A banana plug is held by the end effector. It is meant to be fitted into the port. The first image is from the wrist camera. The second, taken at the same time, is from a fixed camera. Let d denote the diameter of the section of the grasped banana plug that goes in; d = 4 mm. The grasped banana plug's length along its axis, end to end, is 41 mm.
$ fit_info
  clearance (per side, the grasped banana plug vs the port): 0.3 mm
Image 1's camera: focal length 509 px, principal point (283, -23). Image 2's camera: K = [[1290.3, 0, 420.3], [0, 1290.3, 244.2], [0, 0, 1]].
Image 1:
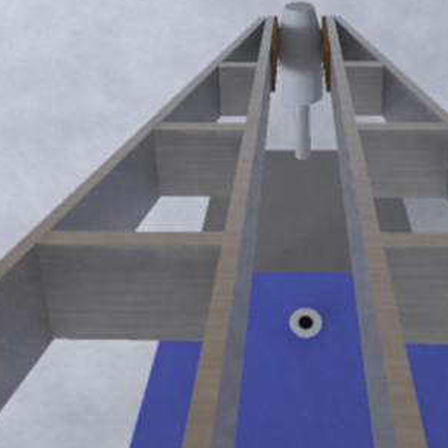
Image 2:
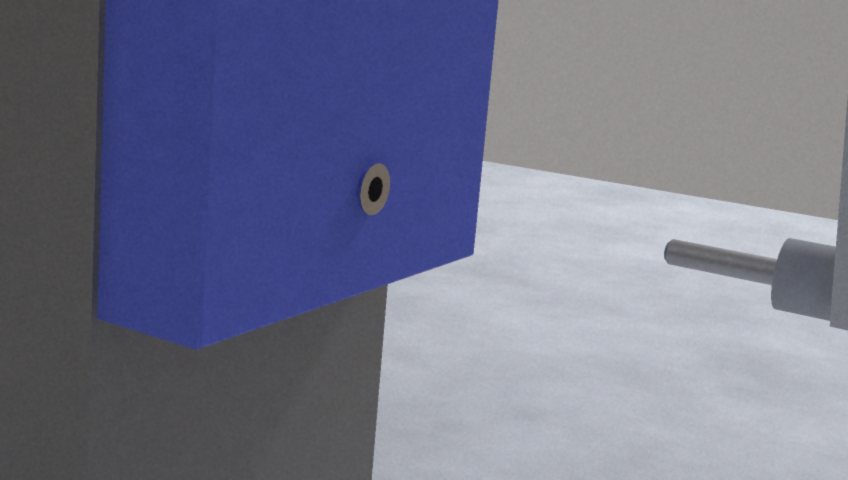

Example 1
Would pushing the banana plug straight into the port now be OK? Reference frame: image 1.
Yes. It's lined up and straight, so slide it straight in.

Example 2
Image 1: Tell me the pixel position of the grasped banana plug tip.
(303, 157)

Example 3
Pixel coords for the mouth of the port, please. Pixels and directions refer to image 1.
(305, 322)

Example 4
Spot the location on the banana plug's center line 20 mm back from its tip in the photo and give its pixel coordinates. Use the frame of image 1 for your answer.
(301, 87)

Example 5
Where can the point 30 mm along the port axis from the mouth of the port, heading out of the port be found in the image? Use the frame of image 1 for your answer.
(304, 235)

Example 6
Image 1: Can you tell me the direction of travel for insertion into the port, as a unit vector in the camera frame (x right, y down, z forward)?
[0.02, 0.97, 0.25]

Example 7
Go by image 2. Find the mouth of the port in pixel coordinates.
(375, 189)

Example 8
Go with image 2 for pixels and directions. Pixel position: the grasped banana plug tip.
(667, 250)

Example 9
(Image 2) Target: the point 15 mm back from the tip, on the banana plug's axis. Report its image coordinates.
(762, 269)

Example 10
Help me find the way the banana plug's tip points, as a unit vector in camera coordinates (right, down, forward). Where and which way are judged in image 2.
[-0.86, -0.19, 0.48]

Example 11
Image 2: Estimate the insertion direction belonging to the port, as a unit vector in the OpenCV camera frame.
[-0.85, -0.20, 0.49]

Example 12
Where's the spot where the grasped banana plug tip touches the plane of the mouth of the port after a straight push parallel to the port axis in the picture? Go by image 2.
(376, 189)

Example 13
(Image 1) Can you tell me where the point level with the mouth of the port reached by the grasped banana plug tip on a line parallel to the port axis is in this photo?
(304, 322)

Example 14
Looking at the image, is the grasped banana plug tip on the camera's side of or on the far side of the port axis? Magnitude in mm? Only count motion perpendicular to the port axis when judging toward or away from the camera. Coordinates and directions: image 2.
0 mm
